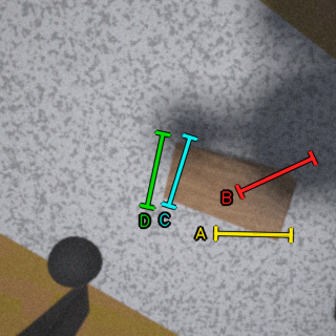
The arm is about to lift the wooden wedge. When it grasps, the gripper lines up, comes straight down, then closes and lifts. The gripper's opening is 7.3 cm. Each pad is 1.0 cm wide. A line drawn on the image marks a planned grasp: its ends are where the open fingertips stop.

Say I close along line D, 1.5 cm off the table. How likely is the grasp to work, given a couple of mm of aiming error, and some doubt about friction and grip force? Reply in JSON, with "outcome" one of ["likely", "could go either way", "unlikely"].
{"outcome": "unlikely"}
